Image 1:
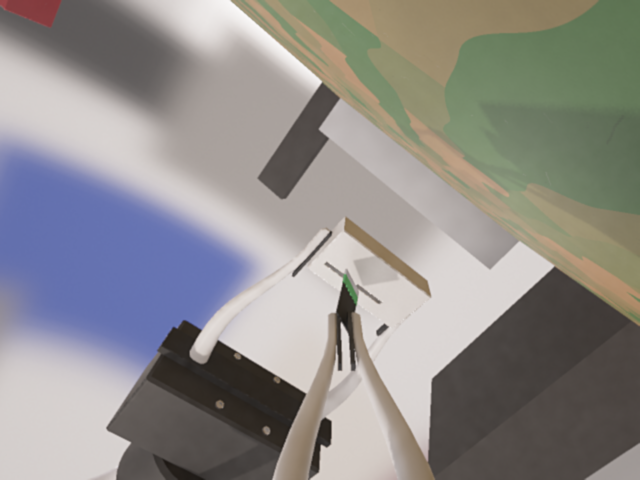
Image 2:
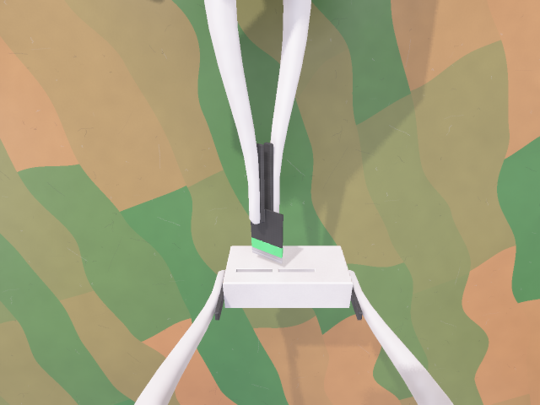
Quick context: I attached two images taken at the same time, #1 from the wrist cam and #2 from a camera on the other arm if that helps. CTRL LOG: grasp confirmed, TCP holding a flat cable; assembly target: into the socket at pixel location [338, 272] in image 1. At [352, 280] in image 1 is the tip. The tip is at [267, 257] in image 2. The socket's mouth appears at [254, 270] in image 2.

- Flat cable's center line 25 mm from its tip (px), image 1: [344, 317]
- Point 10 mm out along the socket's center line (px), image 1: [337, 284]
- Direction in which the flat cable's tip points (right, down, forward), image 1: [0.19, -0.58, 0.79]
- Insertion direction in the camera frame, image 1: [0.10, -0.49, 0.86]
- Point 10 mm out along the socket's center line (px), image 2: [253, 253]
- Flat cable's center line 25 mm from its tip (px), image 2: [266, 217]
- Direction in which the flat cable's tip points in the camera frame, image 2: [0.00, 0.80, 0.59]
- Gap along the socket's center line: 0.50 cm
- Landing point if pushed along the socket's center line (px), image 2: [267, 265]
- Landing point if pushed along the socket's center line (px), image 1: [352, 275]
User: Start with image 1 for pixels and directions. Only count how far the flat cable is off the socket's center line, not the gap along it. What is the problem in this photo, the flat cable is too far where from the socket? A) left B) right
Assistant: B
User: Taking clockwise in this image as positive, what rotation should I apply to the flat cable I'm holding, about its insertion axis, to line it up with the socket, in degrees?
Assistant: -28°
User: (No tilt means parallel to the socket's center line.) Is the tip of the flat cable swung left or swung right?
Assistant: It's swung right.
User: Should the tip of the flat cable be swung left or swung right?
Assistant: It should be swung left.
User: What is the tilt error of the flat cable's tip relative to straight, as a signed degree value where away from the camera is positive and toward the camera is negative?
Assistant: -7°
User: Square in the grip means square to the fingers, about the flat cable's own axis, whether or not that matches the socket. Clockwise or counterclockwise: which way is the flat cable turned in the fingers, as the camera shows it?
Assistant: counterclockwise
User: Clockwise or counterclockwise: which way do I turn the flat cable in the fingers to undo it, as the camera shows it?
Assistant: clockwise
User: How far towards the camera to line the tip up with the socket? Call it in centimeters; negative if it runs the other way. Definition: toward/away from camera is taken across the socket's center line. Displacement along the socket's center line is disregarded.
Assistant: 0.07
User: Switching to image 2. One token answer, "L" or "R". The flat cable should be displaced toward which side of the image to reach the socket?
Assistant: L
